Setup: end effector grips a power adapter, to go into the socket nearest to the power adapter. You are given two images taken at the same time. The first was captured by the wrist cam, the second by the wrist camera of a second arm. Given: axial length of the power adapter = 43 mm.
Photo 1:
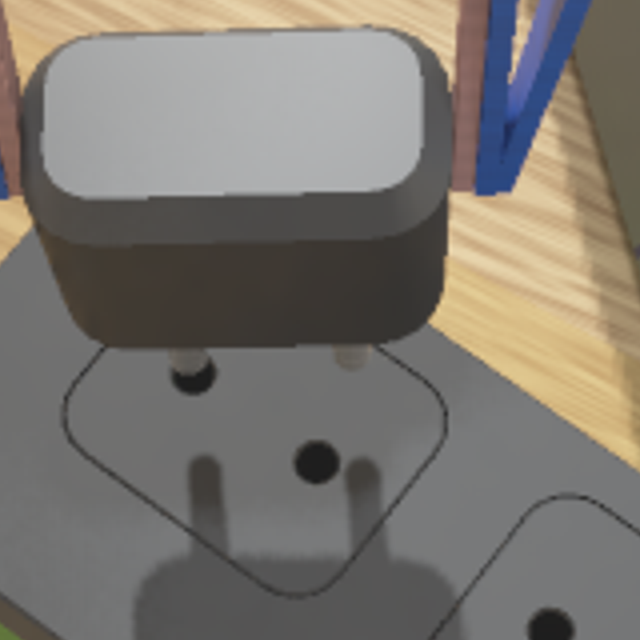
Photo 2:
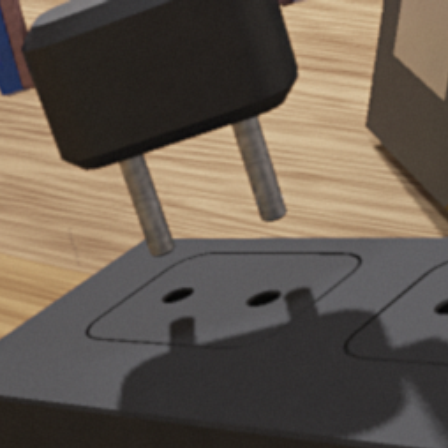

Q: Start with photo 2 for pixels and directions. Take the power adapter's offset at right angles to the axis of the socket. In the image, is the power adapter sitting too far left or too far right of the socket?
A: Right
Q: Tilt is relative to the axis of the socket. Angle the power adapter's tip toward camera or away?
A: away
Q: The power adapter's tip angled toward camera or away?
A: toward
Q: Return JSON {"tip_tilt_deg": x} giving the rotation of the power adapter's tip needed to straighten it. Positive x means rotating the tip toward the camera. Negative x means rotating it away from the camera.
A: {"tip_tilt_deg": -2}
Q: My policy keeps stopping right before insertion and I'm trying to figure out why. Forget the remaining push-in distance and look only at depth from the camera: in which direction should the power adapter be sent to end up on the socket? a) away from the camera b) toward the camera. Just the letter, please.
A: b
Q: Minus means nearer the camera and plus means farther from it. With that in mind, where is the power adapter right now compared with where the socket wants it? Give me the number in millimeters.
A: +3 mm
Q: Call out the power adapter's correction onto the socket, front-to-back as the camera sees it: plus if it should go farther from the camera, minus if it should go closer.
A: -3 mm
